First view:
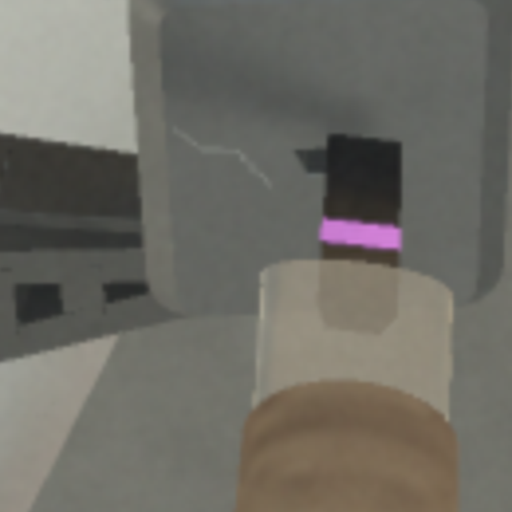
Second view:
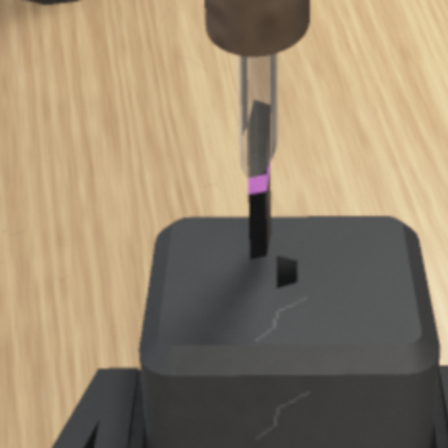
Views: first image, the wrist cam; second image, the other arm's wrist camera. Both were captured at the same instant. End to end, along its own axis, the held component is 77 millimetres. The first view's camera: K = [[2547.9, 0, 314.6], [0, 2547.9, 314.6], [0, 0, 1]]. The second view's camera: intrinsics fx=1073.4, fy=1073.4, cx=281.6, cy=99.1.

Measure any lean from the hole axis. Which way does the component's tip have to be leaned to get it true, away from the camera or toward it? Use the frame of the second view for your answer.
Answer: Toward

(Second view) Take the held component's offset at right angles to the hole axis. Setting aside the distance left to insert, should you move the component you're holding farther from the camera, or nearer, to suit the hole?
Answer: Nearer

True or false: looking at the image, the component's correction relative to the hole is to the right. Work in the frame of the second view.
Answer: True

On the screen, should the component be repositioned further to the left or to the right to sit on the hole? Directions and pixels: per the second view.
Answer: It should be repositioned further to the right.

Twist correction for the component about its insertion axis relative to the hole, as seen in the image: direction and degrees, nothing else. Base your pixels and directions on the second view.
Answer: counterclockwise 7°
